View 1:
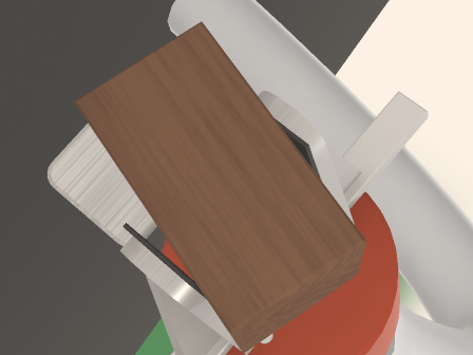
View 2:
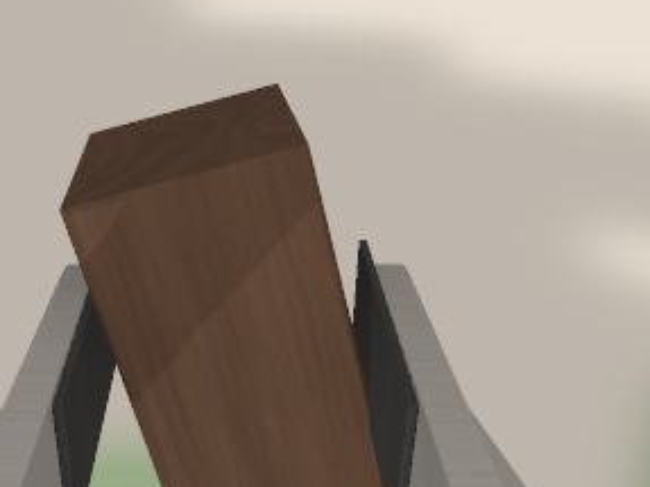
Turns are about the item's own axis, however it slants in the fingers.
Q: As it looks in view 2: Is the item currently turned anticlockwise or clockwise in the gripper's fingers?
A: Anticlockwise
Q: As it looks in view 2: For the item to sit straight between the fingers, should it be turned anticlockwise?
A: No
